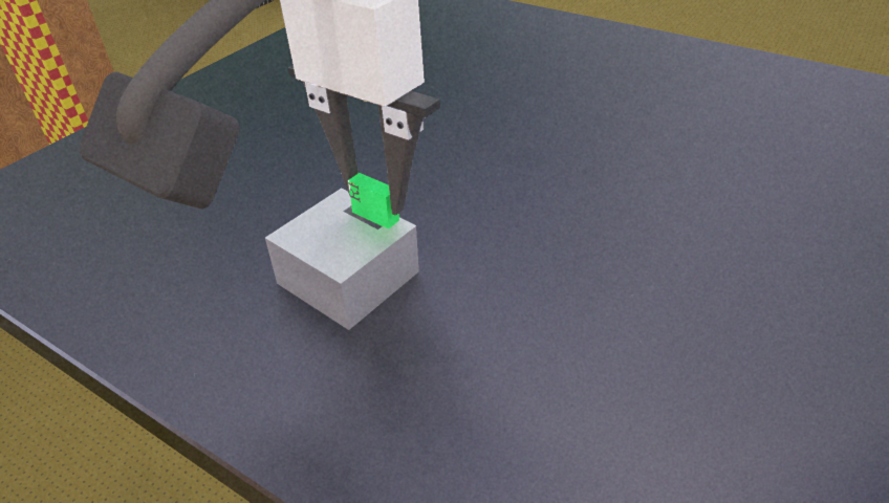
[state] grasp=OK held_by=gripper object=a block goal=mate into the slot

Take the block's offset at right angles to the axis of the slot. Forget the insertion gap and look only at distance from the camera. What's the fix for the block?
Move it away from the camera.
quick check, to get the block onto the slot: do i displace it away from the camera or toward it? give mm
away from the camera, 2 mm
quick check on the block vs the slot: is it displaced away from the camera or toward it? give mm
toward the camera, 2 mm
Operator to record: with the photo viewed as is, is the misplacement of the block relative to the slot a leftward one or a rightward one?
Rightward
